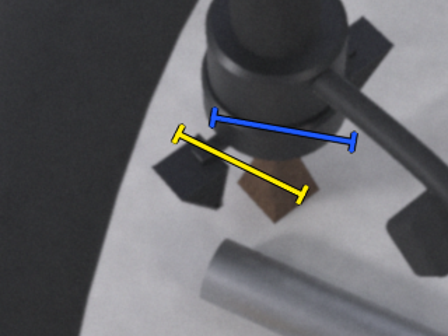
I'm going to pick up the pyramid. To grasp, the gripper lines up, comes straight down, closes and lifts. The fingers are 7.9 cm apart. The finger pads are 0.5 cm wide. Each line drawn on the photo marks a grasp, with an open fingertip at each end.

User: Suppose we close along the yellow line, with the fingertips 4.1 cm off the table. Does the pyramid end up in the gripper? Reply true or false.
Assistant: false
